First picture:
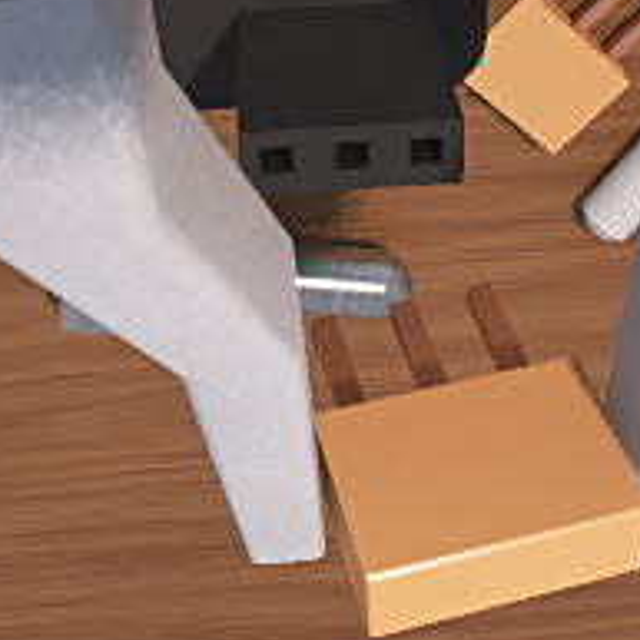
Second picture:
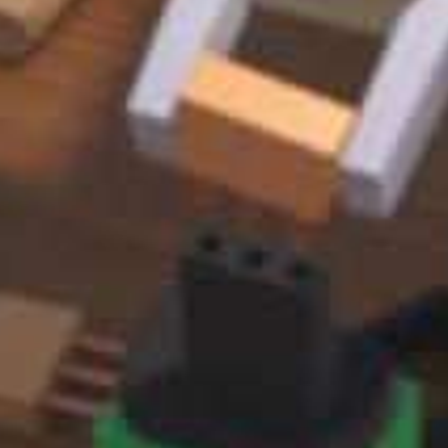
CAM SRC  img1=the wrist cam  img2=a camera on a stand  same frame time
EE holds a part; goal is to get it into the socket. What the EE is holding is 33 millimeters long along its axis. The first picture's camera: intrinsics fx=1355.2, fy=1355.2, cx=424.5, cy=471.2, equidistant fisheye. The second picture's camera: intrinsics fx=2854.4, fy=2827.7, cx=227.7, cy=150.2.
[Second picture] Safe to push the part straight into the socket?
No. Swing the part's rear end 6 degrees to the left and 12 degrees further from the camera, pivoting on its leading end. Shift the part 9 mm further from the camera. Then slide it straight in.

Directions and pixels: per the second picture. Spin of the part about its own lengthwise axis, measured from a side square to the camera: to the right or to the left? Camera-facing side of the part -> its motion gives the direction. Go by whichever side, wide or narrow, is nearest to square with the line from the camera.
Left
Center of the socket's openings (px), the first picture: (351,158)
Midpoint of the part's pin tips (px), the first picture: (401,310)
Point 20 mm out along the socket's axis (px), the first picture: (365,261)
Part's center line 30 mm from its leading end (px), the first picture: (499,544)
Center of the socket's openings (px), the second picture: (253,257)
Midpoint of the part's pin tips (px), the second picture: (249,224)
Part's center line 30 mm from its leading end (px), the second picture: (264,115)
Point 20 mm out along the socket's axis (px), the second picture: (249,169)
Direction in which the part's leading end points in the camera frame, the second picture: [-0.07, 0.56, 0.83]
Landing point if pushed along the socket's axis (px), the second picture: (252,297)
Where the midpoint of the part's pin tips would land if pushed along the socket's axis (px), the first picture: (386,221)

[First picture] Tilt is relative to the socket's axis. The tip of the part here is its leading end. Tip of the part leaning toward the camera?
Yes

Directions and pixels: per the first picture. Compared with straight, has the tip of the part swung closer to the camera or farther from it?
closer
